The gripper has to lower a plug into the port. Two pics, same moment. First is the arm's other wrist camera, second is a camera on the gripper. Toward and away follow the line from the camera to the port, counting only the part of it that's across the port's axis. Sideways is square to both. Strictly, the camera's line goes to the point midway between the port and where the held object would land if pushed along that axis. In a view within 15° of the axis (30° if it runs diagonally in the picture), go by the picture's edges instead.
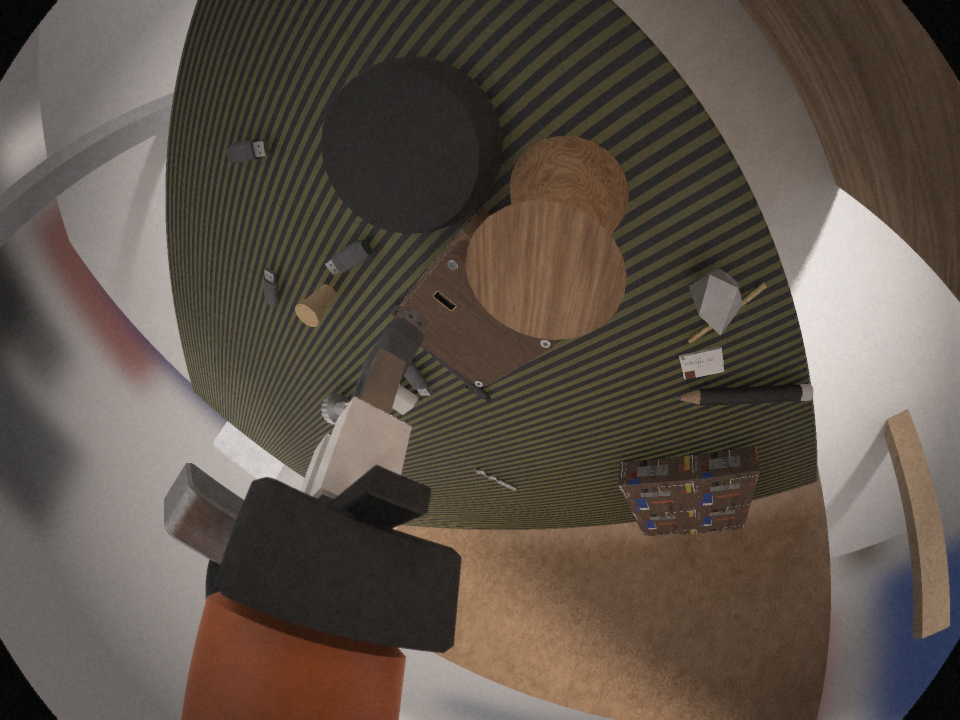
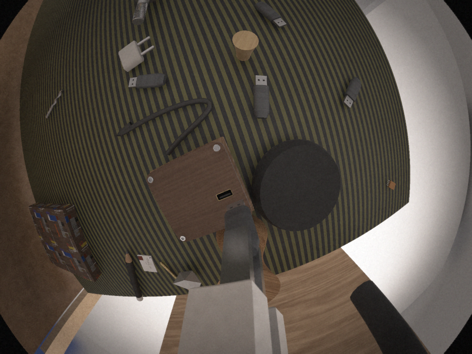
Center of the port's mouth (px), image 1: (444, 301)
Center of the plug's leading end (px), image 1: (417, 316)
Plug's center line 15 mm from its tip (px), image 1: (405, 334)
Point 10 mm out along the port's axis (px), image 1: (437, 312)
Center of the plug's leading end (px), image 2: (235, 204)
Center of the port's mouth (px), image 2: (224, 194)
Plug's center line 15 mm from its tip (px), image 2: (237, 216)
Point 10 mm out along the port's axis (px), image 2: (224, 199)
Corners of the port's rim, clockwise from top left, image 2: (216, 195), (230, 189), (232, 194), (218, 200)
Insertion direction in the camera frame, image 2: [-0.03, -0.21, 0.98]
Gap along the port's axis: 23 mm
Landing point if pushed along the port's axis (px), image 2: (234, 194)
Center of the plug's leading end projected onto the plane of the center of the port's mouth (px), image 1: (435, 288)
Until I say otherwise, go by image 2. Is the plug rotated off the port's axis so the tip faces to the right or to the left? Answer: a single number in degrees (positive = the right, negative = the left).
-3
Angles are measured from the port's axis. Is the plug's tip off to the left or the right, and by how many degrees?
The left, 3°
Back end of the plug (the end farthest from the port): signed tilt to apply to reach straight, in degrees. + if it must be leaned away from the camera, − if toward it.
-7°
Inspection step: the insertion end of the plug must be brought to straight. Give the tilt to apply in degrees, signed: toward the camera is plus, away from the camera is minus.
-7°
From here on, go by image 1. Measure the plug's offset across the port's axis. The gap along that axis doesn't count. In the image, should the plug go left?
No
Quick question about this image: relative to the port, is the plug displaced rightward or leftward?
It's displaced leftward.
